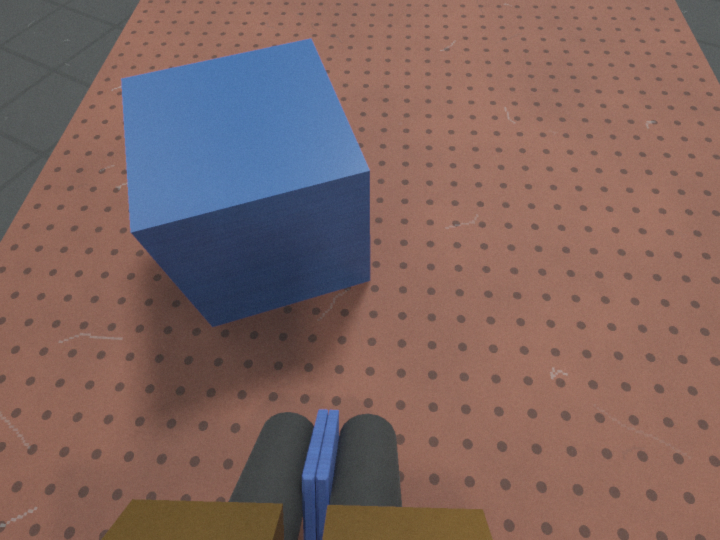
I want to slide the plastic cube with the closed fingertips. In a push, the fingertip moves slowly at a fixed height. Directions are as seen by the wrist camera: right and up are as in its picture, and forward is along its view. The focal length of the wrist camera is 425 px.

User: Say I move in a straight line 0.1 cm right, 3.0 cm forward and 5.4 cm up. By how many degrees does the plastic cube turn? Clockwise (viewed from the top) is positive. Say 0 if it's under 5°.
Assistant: -22

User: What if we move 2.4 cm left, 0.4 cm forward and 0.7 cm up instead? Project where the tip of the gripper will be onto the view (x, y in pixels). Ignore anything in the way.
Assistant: (228, 401)

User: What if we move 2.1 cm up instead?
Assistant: (327, 345)
